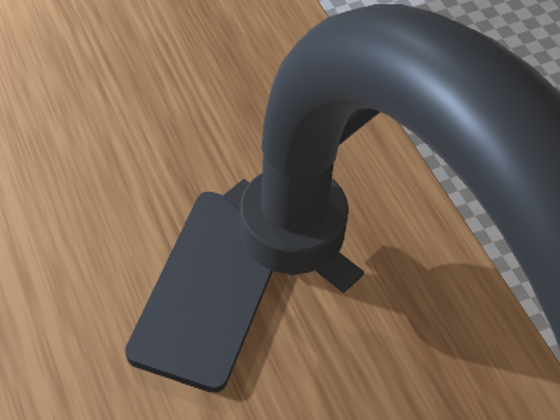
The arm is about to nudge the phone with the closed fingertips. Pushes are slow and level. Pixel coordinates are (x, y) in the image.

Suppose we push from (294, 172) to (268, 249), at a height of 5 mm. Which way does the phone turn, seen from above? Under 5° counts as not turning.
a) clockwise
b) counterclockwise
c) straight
a

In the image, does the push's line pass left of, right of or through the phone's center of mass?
Right of it

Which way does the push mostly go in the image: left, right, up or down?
down
